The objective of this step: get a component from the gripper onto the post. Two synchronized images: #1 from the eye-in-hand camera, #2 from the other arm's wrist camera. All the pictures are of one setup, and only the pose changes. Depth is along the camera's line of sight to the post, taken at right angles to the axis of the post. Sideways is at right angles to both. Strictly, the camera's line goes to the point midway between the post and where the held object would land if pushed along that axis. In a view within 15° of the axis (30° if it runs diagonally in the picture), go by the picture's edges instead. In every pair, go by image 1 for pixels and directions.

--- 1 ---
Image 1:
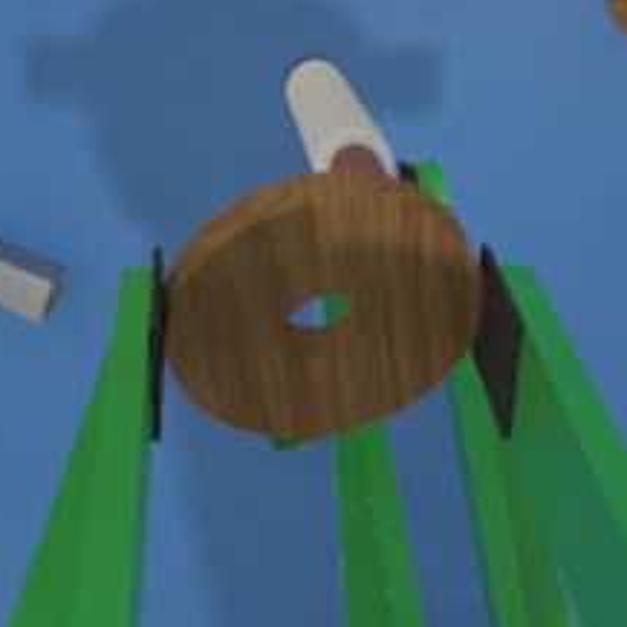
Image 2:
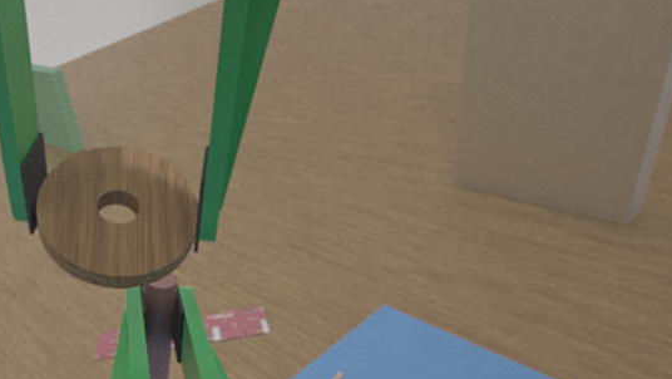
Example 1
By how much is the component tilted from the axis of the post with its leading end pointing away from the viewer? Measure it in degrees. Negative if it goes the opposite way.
-25
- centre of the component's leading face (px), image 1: [316, 296]
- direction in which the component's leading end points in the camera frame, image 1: [-0.15, -0.65, 0.75]

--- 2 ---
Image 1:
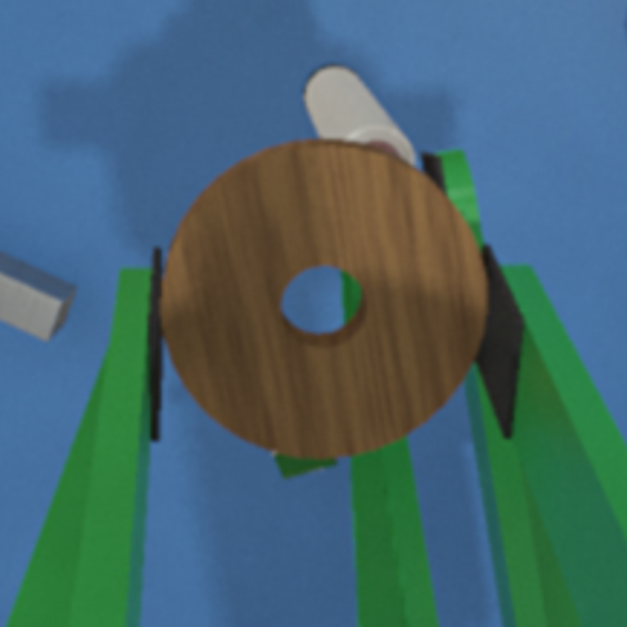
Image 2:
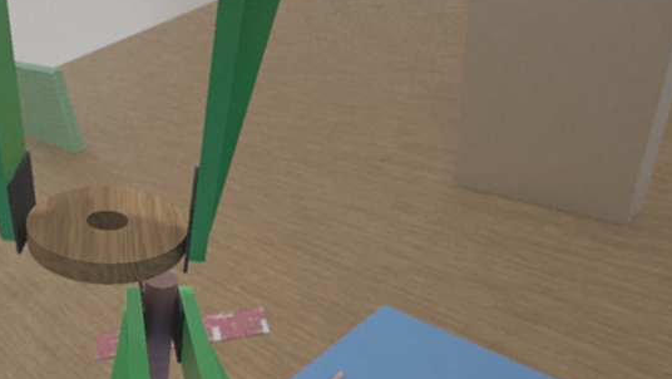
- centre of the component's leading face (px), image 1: [319, 293]
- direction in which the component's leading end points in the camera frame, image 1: [-0.01, -0.26, 0.97]

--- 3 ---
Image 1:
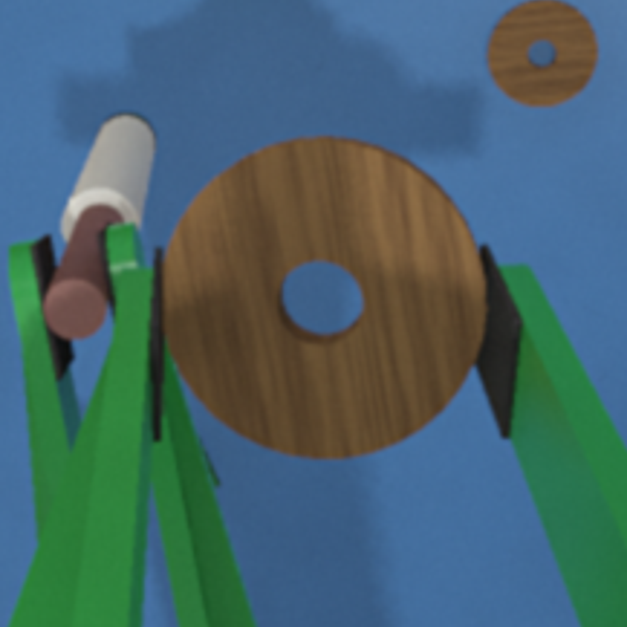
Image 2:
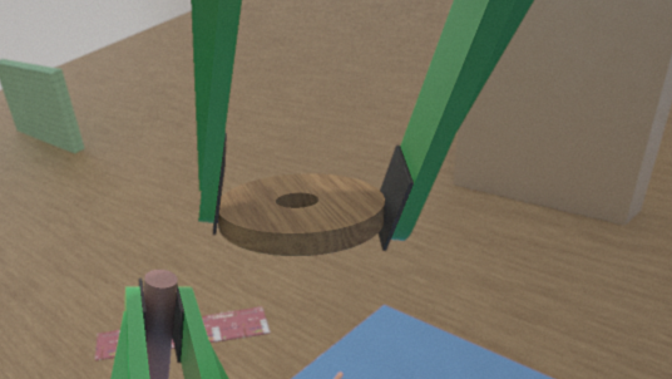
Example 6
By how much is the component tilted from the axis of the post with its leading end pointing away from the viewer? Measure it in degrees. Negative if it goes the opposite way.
4
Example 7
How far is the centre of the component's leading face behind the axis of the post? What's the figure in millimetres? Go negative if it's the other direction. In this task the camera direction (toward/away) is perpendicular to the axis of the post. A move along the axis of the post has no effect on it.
-8
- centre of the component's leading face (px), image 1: [323, 293]
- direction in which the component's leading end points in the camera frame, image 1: [0.17, -0.18, 0.97]

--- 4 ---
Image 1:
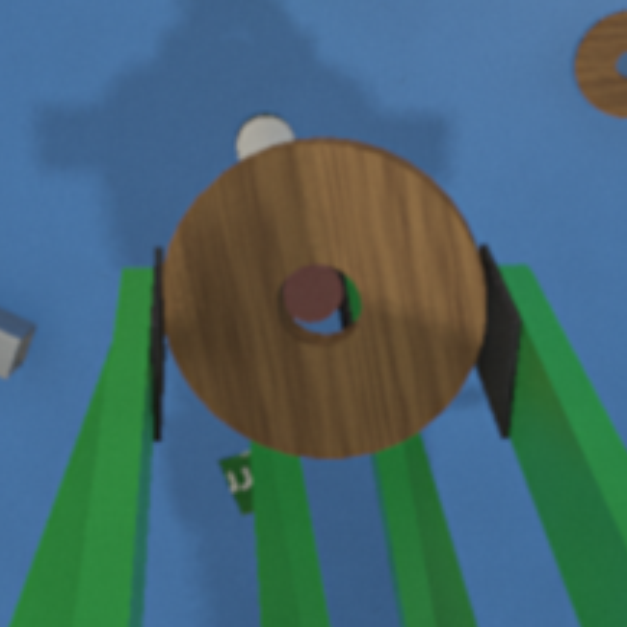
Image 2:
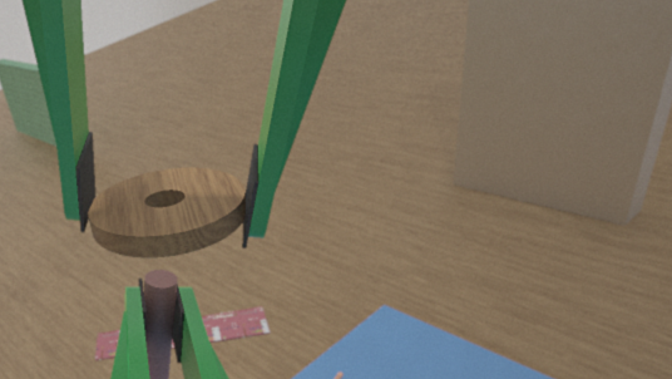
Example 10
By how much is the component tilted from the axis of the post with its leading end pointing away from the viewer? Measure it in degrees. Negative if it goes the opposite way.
4
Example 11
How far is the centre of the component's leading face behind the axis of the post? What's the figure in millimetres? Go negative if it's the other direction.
-4
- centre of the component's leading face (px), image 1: [324, 293]
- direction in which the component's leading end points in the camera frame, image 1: [0.19, -0.23, 0.95]

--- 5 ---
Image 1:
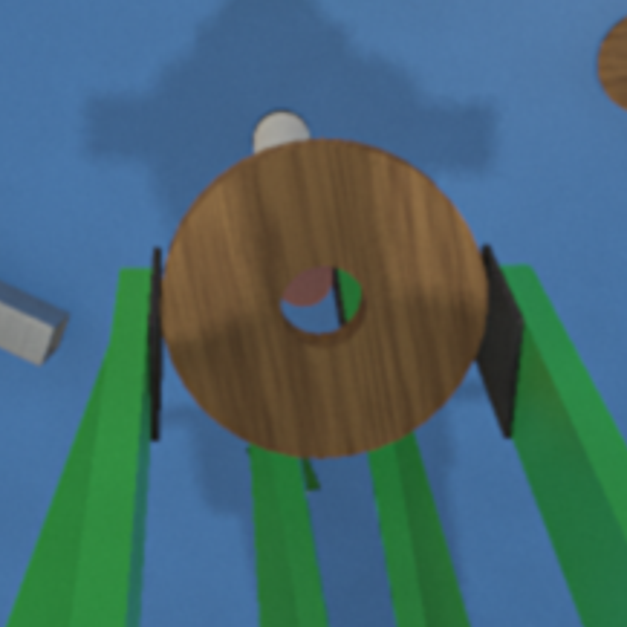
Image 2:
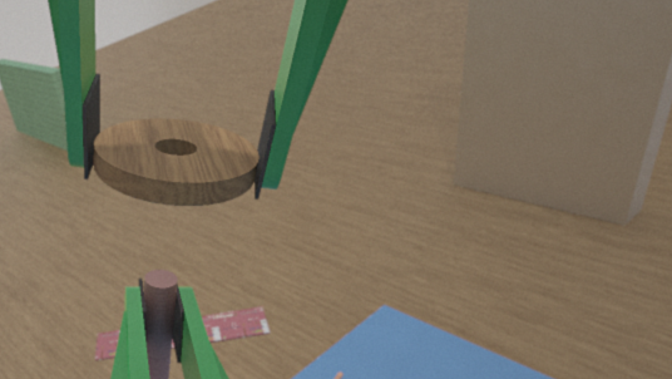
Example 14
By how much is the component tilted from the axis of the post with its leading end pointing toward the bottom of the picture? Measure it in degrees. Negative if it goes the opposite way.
-1
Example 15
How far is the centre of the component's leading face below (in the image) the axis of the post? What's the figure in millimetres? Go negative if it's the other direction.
-5
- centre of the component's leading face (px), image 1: [319, 293]
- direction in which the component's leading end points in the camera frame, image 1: [-0.01, -0.26, 0.97]

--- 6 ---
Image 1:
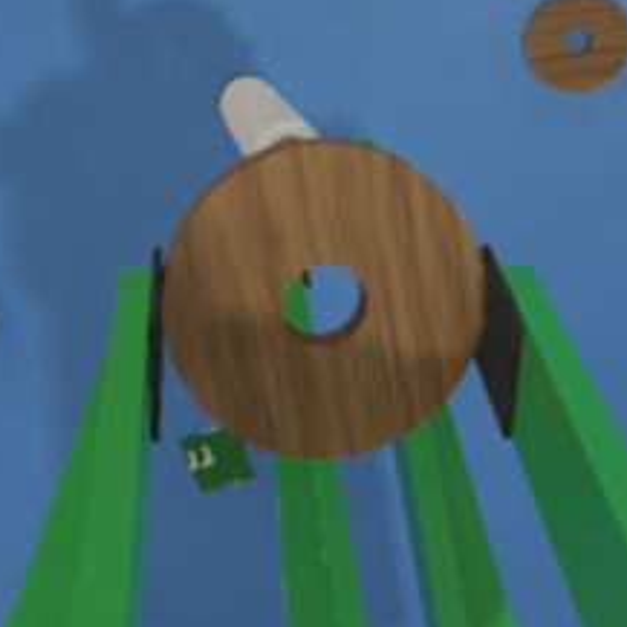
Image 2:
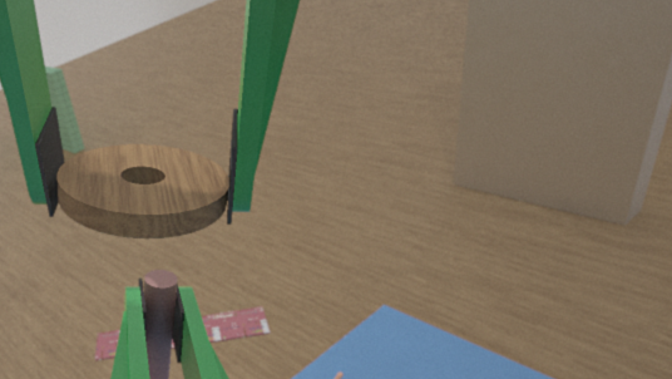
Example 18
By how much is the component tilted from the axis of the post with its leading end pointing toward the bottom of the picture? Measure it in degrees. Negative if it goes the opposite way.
0
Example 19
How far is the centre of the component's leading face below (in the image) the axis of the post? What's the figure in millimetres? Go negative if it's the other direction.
5
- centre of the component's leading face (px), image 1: [318, 293]
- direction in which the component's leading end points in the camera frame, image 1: [-0.07, -0.24, 0.97]
